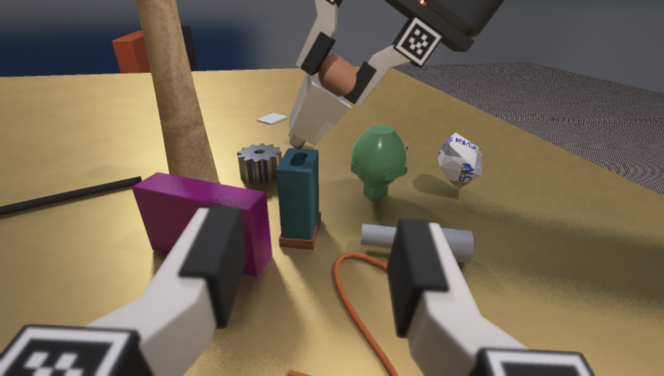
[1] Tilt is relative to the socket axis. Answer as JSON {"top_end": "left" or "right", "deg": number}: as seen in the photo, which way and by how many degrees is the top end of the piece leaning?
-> {"top_end": "right", "deg": 31.7}

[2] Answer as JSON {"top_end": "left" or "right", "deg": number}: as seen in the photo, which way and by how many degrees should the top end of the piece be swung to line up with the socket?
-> {"top_end": "left", "deg": 31.7}

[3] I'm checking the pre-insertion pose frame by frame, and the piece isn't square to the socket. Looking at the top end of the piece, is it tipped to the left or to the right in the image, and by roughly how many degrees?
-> To the right, about 31.7°

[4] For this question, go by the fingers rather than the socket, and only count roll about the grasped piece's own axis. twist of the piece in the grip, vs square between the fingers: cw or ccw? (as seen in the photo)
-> ccw

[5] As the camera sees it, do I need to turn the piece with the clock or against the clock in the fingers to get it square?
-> with

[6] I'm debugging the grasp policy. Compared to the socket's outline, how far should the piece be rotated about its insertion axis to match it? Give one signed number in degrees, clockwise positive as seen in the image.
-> 13.9°

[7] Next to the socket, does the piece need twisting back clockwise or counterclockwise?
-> clockwise

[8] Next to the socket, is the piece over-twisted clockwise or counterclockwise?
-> counterclockwise

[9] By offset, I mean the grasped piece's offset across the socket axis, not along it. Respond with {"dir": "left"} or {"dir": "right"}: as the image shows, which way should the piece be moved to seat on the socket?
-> {"dir": "right"}

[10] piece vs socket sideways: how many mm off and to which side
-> 2 mm, left
